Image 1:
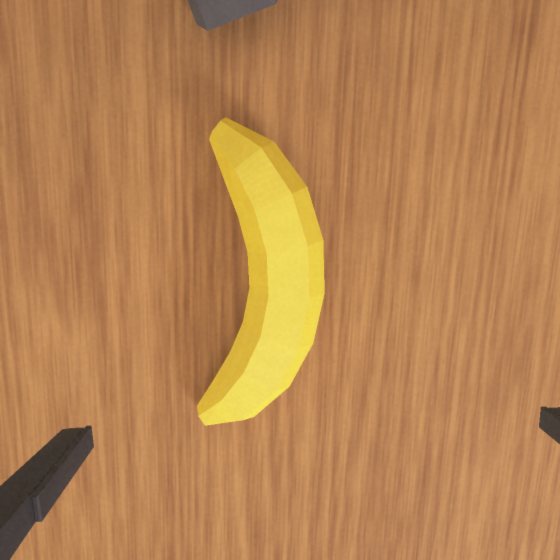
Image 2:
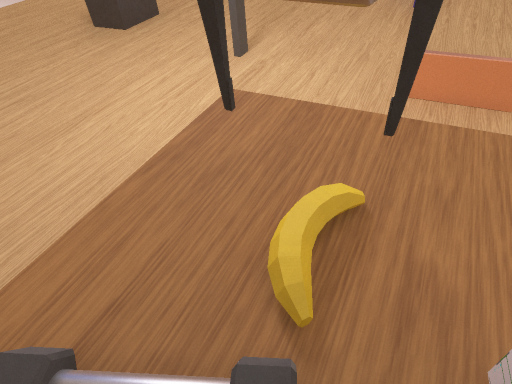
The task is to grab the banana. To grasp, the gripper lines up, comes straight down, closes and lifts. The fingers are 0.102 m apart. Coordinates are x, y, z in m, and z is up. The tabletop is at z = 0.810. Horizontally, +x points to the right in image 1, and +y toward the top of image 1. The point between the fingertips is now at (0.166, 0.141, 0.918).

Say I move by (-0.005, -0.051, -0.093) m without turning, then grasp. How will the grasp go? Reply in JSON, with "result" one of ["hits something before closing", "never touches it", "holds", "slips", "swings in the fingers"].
{"result": "slips"}
